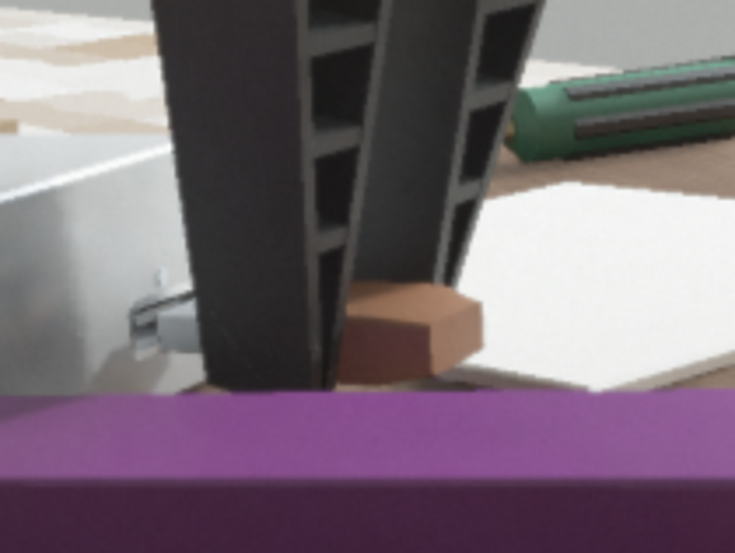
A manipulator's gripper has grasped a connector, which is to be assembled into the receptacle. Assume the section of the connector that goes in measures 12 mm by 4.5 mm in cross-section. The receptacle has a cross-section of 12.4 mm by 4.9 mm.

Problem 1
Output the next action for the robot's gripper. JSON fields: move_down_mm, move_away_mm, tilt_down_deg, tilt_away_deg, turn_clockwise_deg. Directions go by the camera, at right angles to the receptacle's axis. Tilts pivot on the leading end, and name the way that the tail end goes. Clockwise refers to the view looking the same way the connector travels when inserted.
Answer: {"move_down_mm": -0.1, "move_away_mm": 0.0, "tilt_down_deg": 0, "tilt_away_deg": 0, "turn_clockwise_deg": 0}
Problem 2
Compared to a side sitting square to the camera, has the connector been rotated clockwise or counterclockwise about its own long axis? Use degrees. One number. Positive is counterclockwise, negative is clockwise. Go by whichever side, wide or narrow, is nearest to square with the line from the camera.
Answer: 15
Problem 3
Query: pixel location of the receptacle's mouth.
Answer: (164, 319)
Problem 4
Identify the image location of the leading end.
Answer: (184, 321)
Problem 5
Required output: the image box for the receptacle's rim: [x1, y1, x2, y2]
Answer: [133, 288, 195, 352]
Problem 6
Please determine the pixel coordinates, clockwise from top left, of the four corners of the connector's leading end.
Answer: (154, 314), (210, 292), (213, 329), (158, 352)
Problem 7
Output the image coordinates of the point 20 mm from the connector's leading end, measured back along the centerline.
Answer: (331, 330)
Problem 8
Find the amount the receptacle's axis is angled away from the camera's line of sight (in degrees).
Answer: 56
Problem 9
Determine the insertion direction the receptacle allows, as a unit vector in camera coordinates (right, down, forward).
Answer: [-0.84, -0.05, 0.54]
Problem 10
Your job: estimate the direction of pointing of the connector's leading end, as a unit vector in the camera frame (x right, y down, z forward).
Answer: [-0.84, -0.05, 0.54]
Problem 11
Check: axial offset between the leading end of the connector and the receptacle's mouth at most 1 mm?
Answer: No
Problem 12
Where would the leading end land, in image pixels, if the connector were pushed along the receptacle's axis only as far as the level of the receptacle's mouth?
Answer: (165, 320)
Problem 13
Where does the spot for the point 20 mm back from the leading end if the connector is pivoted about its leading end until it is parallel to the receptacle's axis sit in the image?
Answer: (331, 330)
